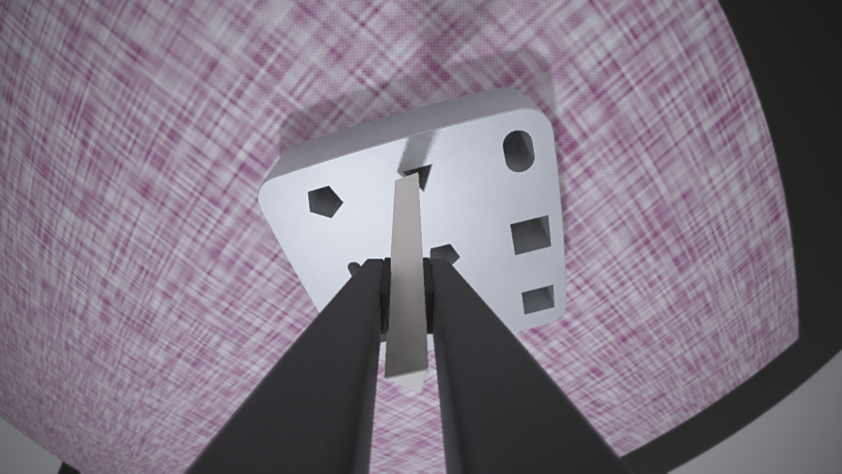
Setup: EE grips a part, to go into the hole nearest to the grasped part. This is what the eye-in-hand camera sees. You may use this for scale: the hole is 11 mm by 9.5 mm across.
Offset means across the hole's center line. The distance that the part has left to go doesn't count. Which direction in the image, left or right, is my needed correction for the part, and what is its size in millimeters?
Right, 3.7 mm
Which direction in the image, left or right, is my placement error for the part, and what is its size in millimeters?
Left, 3.7 mm
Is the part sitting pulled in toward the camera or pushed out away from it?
Pushed out away from the camera, 0.7 mm.
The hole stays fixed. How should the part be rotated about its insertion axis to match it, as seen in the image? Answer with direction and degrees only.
clockwise 4.6 degrees
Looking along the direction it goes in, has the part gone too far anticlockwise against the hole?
Yes
